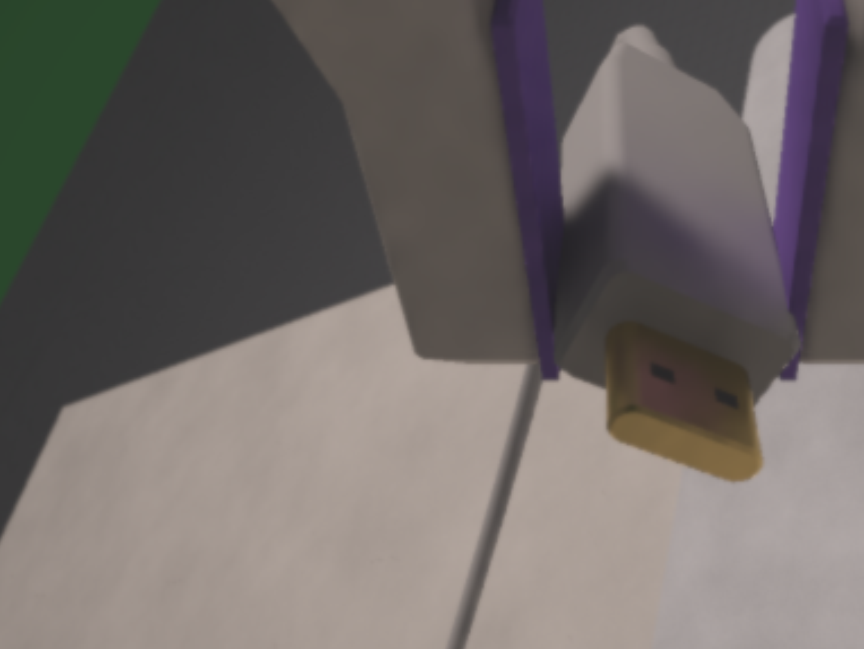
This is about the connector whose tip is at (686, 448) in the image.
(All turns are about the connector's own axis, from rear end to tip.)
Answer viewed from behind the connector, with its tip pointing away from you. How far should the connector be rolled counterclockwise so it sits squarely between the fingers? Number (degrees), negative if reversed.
-29

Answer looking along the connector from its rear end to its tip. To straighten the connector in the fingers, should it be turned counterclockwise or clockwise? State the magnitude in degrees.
29 degrees clockwise

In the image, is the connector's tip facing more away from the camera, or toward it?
toward
